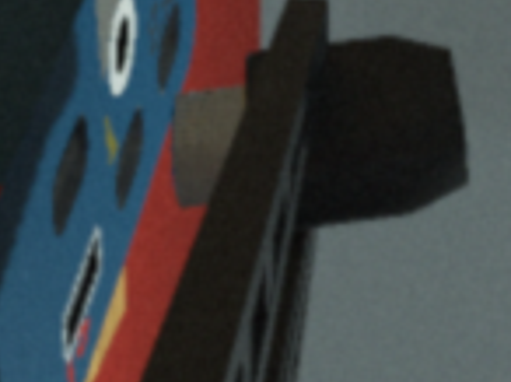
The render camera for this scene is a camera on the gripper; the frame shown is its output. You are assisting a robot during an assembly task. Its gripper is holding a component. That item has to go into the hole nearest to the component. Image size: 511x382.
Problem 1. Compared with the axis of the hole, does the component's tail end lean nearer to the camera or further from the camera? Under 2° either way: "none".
Further
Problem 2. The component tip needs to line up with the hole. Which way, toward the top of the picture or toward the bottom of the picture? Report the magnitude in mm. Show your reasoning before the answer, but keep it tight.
Tip at x=176, y=150, hole at x=70, y=173
Gap along the axis ≈ 9.8 mm
Pushed straight in, it lands at x=77, y=144
Its miss has a component of 30.0 px toward the top of the picture
Scale that way ≈ 10.42 px/mm
Offset = 30.0 / 10.42 = 2.9 mm
Final answer: 2.9 mm down
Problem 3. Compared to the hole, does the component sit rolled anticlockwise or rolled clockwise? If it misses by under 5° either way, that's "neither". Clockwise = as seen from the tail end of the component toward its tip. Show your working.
Across its tip, its midline runs from x=171, y=120 to x=181, y=179
Matched to the hole, that would run from x=171, y=120 to x=181, y=179
So it's rolled about 0°
Final answer: neither
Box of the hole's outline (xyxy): [51, 113, 88, 236]
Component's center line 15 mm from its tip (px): x=328, y=131
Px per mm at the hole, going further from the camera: 2.5
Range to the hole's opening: 16.9 cm
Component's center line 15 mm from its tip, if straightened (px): x=327, y=159
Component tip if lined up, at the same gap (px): x=171, y=179
